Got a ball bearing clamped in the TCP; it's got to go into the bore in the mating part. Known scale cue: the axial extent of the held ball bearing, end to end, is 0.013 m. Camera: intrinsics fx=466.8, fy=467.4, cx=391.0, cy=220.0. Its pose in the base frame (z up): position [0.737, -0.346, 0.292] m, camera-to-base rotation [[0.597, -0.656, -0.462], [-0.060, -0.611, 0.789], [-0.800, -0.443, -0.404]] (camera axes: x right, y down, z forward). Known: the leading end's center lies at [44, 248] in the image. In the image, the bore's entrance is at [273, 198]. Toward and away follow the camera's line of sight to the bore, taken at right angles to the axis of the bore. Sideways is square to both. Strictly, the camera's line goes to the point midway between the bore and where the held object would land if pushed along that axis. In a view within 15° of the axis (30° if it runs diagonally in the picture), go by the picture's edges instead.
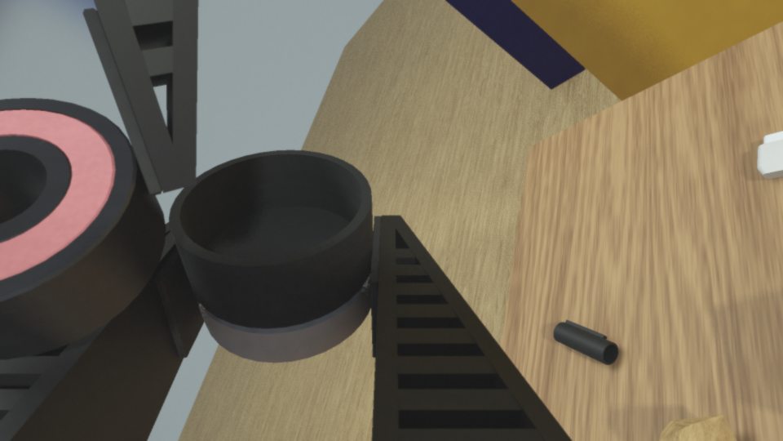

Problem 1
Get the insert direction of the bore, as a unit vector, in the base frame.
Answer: [-0.80, 0.00, -0.60]

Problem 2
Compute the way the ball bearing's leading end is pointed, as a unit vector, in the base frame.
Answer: [-0.82, 0.30, -0.49]

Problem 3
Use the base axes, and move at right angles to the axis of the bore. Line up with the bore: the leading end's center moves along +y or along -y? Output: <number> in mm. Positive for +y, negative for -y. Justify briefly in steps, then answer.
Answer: Move right ≈ 31.7 mm, along [0.53, 0.45, -0.71]
Move to the far side ≈ 3.5 mm, along [-0.27, 0.89, 0.36]
y: 31.7 × 0.45 + 3.5 × 0.89 = 17.4 mm
So: 17.4

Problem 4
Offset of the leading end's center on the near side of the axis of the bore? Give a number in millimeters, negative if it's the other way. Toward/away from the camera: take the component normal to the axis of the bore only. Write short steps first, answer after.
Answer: Leading end at [44, 248], bore at [273, 198]
Gap along the axis ≈ 5.4 mm
Pushed straight in, it lands at [62, 277]
Its miss has a component of 13.1 px to the near side
Scale that way ≈ 3.75 px/mm
Offset = 13.1 / 3.75 = 3.5 mm
So: 3.5

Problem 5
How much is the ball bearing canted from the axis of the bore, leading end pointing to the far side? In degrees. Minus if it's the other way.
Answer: 18

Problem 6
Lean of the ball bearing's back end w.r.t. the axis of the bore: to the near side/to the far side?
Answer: near side

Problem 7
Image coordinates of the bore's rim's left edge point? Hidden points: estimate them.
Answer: [181, 226]

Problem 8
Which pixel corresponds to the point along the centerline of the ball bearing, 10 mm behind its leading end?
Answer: [2, 202]

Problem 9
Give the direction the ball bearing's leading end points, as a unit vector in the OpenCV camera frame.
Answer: [-0.12, 0.57, 0.81]

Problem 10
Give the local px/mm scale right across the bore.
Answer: 5.9

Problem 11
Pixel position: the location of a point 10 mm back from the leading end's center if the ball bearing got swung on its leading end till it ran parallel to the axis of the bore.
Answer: [6, 184]
